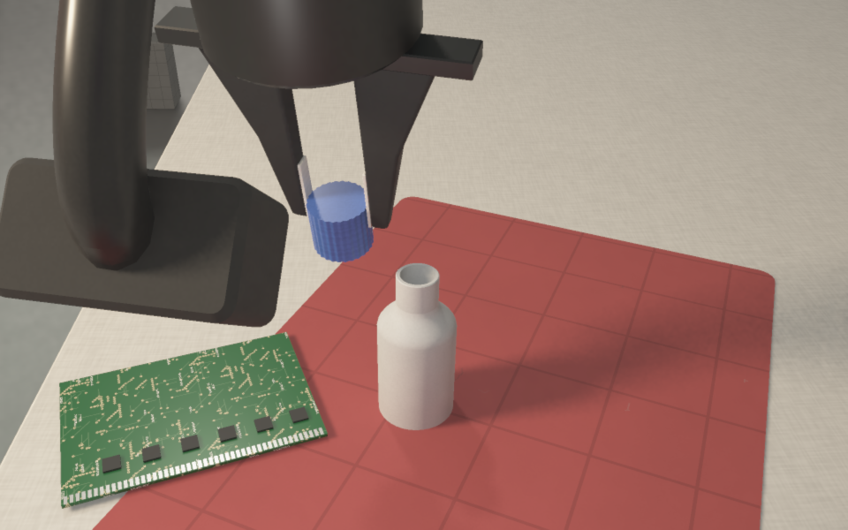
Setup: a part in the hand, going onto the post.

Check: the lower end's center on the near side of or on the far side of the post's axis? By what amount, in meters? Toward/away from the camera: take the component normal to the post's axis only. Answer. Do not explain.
Far side, 0.0098 m

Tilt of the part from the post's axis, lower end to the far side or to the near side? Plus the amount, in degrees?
Far side, 12°

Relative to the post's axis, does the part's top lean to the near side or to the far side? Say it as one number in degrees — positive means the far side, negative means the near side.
-12
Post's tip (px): (417, 274)
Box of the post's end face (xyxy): [395, 262, 439, 287]
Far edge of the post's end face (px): (416, 262)
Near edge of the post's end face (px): (418, 287)
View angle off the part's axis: 47°
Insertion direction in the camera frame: [-0.02, 0.84, 0.55]
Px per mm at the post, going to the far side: 1.5
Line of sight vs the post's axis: 56°
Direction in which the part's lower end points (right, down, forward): [0.03, 0.70, 0.71]
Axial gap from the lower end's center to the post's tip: 0.0089 m
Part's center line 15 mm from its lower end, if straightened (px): (342, 205)
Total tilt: 13°
